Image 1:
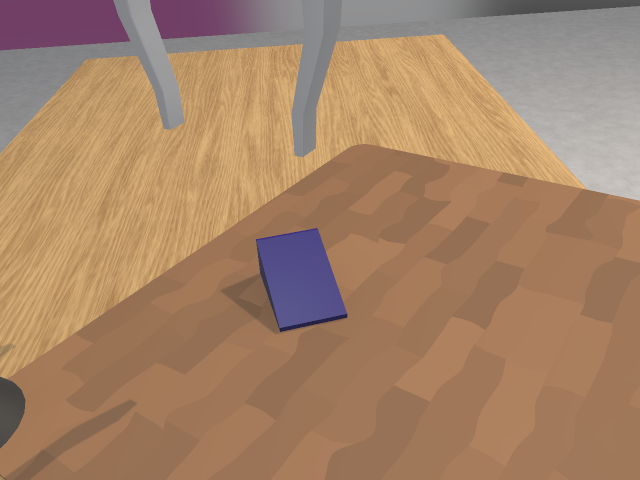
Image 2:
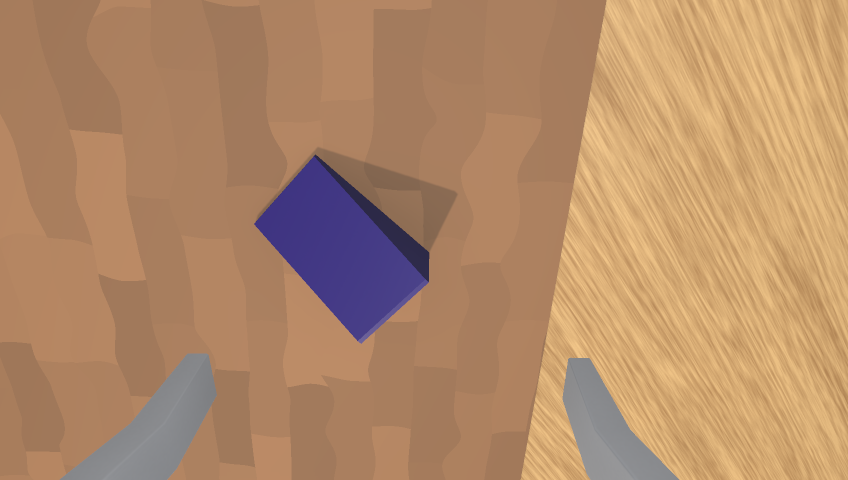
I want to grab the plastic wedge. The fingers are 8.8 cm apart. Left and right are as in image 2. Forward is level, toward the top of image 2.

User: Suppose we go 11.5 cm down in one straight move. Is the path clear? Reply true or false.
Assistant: false
